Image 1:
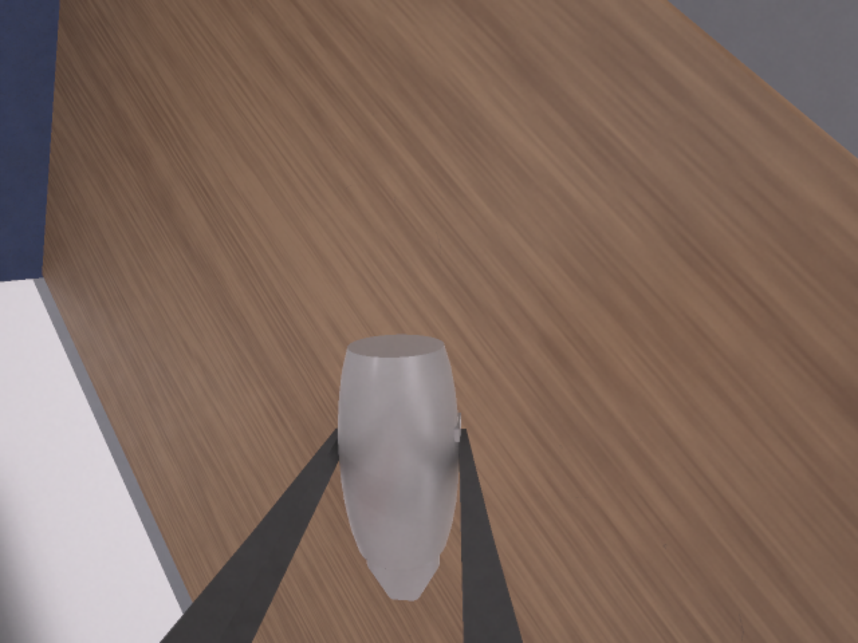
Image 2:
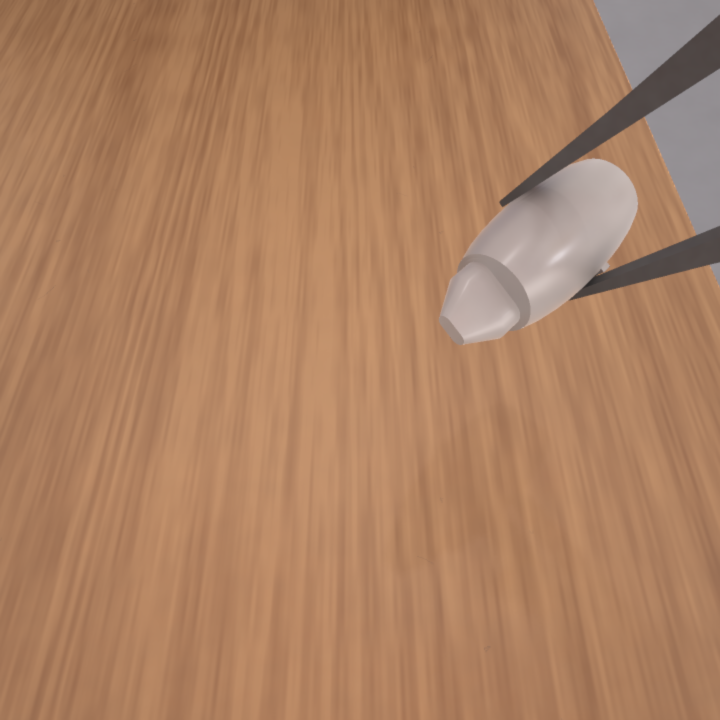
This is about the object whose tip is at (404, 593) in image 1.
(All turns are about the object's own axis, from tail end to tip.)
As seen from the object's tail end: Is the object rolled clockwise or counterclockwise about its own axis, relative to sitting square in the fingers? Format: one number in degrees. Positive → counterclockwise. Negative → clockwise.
-3.0
